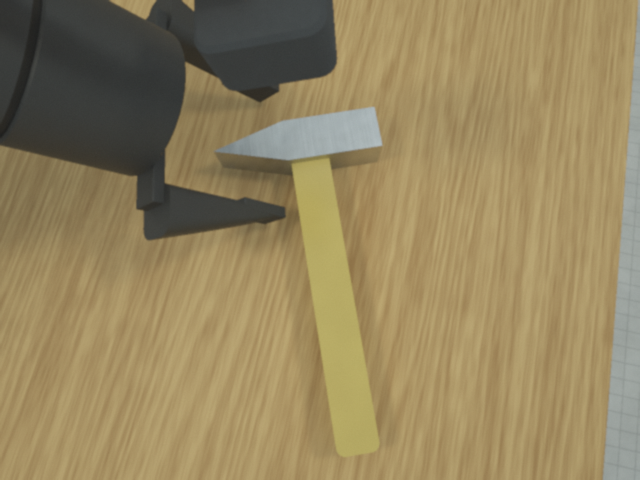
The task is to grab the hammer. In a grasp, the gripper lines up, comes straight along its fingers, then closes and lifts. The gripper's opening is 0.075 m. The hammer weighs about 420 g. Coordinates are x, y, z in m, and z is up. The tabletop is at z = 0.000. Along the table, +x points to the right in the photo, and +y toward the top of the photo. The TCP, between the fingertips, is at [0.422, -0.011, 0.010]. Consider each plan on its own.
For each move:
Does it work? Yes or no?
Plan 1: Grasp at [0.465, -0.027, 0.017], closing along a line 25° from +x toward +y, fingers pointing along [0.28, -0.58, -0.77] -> No
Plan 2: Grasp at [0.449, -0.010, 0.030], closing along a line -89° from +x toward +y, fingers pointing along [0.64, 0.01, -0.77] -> No
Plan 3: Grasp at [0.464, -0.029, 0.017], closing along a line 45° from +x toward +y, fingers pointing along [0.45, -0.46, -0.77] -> No
